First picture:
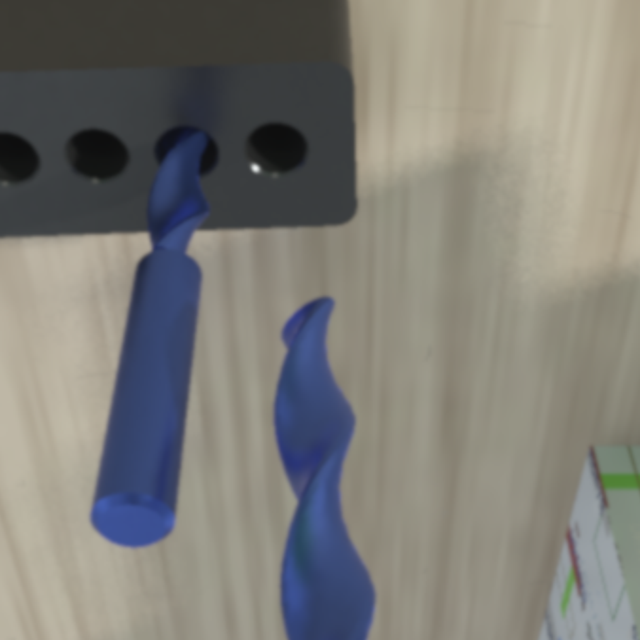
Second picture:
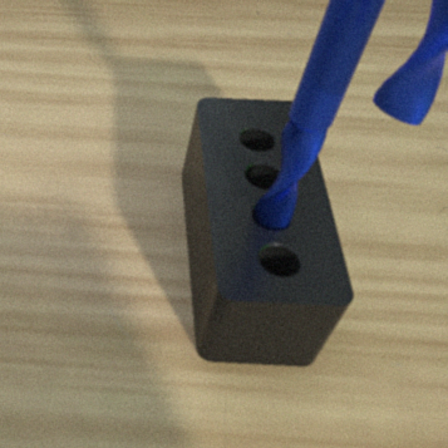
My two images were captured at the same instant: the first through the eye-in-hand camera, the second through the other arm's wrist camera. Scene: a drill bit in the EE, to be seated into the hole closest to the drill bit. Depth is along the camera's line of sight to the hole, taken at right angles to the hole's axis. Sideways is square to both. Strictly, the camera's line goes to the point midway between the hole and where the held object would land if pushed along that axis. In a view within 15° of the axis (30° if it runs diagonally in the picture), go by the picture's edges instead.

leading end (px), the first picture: (307, 320)
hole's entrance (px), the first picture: (276, 150)
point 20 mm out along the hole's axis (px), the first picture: (272, 243)
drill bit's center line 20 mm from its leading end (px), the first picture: (318, 468)
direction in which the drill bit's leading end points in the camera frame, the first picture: [-0.09, -0.64, 0.76]
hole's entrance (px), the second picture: (280, 259)
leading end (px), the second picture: (396, 111)
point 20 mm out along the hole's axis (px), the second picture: (312, 185)
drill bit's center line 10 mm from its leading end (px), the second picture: (429, 51)
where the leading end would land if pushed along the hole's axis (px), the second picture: (309, 278)
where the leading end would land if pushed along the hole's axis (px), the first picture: (307, 116)
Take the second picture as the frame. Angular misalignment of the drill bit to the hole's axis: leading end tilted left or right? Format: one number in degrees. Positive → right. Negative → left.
-1
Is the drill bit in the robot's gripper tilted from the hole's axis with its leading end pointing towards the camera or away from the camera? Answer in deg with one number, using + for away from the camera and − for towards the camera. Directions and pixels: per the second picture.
2
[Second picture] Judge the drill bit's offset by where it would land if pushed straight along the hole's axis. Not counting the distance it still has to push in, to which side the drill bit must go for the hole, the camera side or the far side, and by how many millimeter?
To the far side, 1.6 mm.
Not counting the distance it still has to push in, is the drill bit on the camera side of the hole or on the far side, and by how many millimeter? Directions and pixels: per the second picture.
On the camera side, 1.6 mm.
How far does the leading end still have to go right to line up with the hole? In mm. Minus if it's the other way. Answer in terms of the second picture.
-6.4
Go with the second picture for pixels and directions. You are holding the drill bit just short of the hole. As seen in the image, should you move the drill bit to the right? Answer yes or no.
No
